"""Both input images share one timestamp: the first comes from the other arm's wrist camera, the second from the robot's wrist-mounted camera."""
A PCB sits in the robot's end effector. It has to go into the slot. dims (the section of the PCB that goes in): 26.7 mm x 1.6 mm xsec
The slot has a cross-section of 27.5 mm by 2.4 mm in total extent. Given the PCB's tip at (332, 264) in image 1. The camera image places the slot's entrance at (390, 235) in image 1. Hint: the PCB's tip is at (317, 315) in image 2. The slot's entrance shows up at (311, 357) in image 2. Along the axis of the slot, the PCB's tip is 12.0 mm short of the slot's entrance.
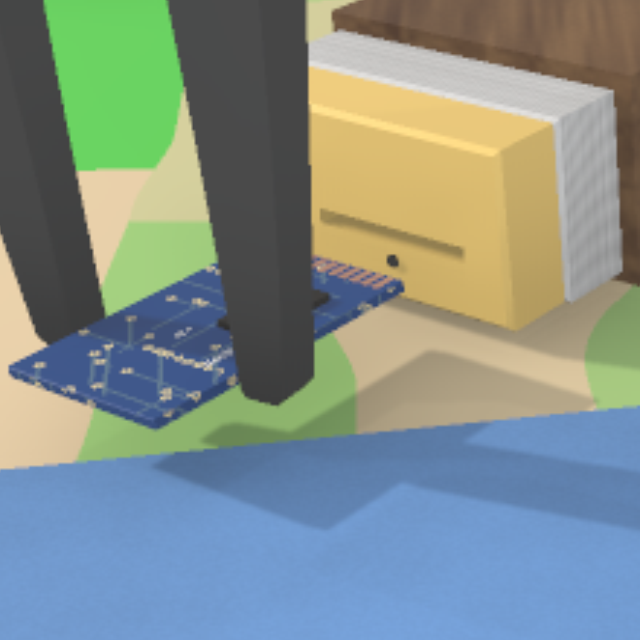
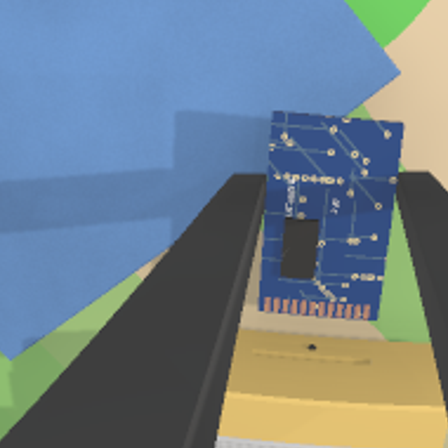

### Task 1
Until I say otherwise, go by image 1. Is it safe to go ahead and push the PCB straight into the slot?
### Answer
Yes. It's lined up and straight, so slide it straight in.

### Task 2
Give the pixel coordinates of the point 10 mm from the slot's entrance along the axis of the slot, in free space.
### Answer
(343, 260)

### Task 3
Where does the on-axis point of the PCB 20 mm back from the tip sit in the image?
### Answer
(230, 318)

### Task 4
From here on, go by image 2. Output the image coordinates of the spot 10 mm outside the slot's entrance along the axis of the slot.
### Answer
(315, 322)

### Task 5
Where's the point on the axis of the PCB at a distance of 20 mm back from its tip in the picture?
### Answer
(326, 236)

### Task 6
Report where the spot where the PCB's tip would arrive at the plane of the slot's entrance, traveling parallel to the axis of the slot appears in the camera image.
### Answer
(313, 358)

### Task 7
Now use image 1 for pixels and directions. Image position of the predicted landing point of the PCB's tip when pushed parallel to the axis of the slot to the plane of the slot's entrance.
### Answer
(389, 234)
